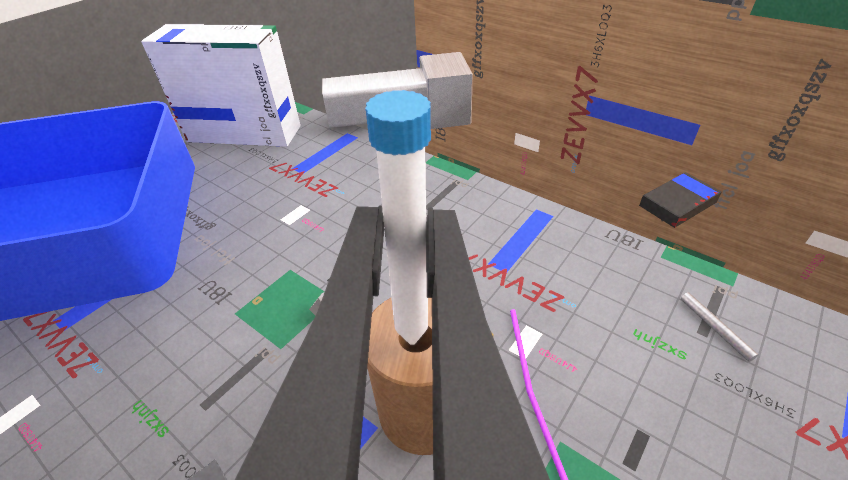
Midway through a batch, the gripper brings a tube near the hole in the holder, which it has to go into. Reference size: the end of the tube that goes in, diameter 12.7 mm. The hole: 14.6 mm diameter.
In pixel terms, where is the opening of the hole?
(416, 337)
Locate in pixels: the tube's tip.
(412, 341)
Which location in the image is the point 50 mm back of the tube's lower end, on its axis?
(406, 250)
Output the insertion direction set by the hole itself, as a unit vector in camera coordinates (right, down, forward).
[0.04, 0.72, 0.69]
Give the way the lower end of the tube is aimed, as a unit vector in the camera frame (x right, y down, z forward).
[0.02, 0.72, 0.69]
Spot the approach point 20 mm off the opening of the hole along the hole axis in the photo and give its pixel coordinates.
(413, 306)
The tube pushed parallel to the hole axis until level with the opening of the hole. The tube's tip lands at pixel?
(412, 348)
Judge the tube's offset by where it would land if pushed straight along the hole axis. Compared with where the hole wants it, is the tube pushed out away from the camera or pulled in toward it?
Pulled in
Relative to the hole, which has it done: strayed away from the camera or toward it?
toward
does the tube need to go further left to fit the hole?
no
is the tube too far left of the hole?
yes
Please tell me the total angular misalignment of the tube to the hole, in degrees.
1°
